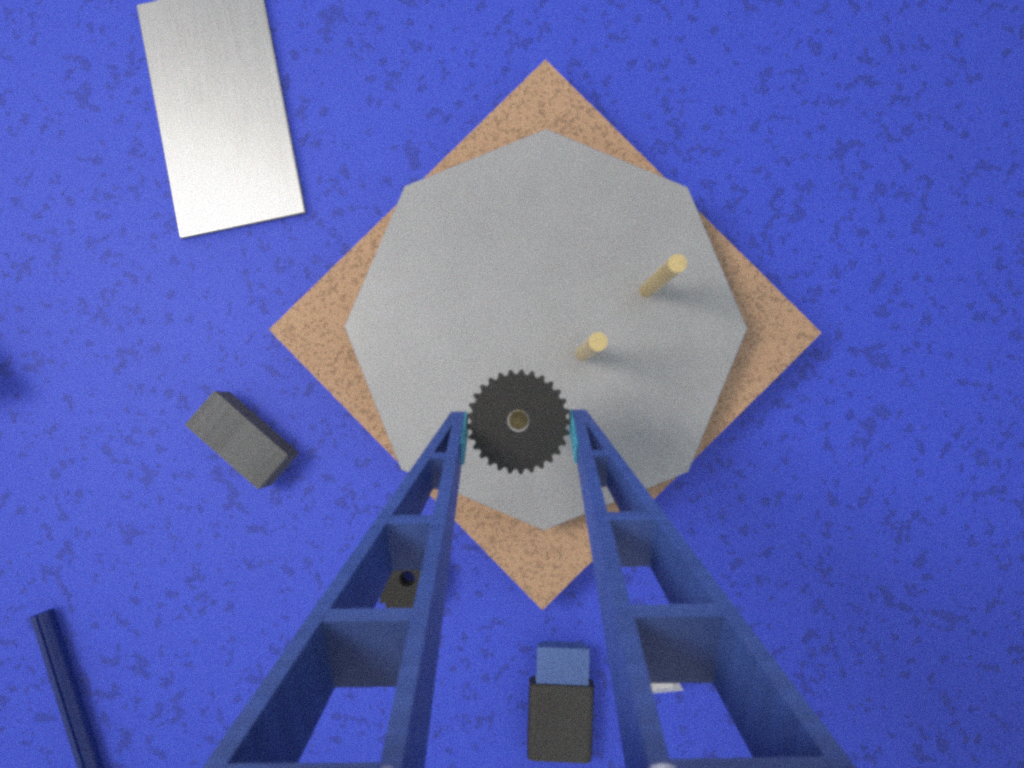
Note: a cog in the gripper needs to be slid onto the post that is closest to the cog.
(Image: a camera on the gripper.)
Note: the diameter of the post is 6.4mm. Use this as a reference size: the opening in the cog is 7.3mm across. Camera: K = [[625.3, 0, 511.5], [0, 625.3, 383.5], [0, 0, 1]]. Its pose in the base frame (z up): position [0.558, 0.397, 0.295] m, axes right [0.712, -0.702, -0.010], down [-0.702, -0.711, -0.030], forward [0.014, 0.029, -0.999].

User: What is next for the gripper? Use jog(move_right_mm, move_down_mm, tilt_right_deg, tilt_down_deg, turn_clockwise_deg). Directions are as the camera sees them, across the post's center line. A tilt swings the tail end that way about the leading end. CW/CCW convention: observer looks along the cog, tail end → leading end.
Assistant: jog(0.0, 0.0, 0, 0, 0)
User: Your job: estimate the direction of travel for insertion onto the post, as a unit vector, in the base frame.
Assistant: [0.00, 0.00, -1.00]
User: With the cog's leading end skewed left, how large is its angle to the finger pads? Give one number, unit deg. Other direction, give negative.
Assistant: 0
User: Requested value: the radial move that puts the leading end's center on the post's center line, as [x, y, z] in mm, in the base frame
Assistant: [0.0, 0.0, 0.0]
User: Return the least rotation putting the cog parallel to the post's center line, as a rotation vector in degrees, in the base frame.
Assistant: [0, 0, 0]
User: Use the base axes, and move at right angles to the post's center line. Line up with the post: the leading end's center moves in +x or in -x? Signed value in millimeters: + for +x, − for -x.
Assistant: 0.0
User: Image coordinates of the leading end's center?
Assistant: (518, 420)
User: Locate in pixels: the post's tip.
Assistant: (518, 420)
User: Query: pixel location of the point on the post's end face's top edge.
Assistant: (518, 410)
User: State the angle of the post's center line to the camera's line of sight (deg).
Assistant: 2°
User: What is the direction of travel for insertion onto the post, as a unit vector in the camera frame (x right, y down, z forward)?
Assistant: [0.01, 0.03, 1.00]
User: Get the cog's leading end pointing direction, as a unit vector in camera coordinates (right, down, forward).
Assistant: [0.01, 0.03, 1.00]
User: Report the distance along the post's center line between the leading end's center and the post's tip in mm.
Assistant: Hard to tell from nearly end-on: about 0 to 12 mm. A side view would settle it.
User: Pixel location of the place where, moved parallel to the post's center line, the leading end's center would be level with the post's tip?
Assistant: (518, 420)
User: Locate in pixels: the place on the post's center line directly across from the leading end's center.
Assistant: (518, 420)
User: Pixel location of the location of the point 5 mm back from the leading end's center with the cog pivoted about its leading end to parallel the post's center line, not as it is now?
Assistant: (518, 421)
